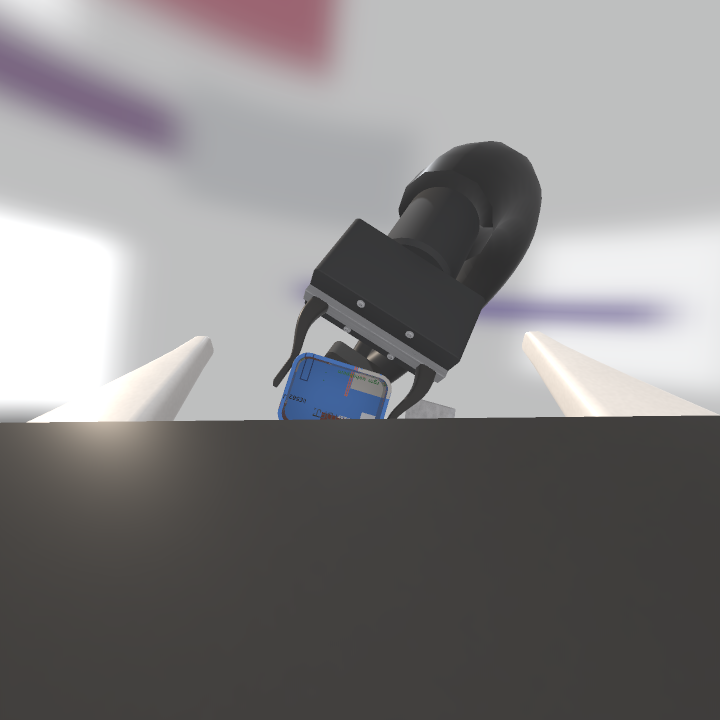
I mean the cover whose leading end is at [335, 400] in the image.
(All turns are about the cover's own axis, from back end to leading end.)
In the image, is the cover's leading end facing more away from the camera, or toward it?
toward

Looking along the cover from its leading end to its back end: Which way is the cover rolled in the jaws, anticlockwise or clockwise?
anticlockwise

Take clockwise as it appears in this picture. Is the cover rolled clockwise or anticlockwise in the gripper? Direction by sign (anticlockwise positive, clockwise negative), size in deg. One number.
+15
